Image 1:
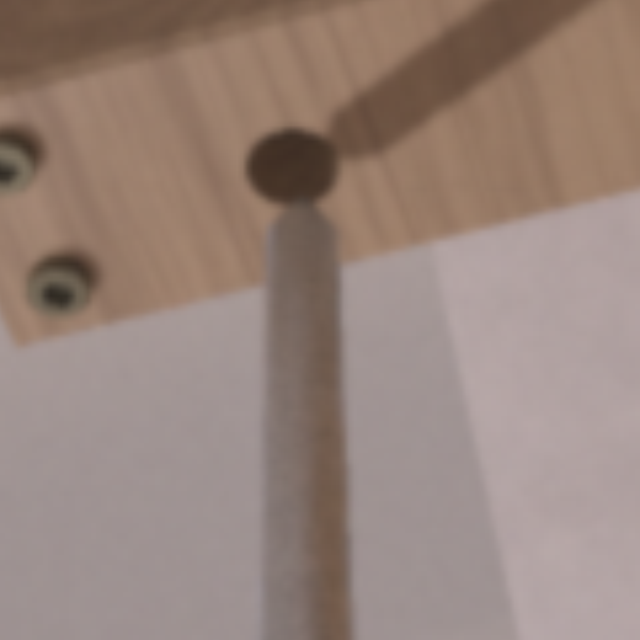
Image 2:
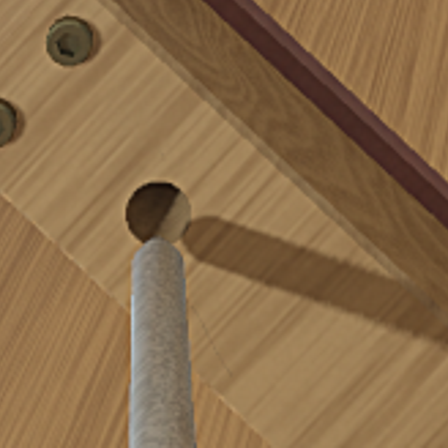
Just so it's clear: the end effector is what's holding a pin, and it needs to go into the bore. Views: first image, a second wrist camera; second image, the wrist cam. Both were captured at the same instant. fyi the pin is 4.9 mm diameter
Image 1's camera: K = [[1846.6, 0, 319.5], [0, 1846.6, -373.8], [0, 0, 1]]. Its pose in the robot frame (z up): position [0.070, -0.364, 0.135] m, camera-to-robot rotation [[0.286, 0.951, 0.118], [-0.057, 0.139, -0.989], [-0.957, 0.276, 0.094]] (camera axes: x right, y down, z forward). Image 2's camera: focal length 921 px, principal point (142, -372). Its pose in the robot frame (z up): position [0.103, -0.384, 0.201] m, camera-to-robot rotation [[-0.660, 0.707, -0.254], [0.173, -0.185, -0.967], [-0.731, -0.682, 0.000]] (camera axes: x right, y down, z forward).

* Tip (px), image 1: (301, 208)
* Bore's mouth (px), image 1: (293, 168)
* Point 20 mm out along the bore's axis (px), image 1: (294, 386)
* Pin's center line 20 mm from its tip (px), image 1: (304, 440)
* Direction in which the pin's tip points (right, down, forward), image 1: [-0.02, -0.38, 0.93]
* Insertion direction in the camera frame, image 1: [-0.02, -0.38, 0.93]
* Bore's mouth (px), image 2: (158, 214)
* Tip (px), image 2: (157, 245)
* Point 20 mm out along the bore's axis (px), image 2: (162, 373)
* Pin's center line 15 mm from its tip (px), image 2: (160, 369)
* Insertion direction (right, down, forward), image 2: [0.00, 0.00, 1.00]
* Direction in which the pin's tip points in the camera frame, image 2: [0.00, 0.00, 1.00]
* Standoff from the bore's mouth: 4 mm
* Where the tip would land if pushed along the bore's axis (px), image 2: (157, 221)
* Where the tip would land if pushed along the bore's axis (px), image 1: (301, 173)

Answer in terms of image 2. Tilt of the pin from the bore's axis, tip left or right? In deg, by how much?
0°

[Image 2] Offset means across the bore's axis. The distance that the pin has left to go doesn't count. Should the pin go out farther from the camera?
No

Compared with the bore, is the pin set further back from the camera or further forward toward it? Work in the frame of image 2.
Further back
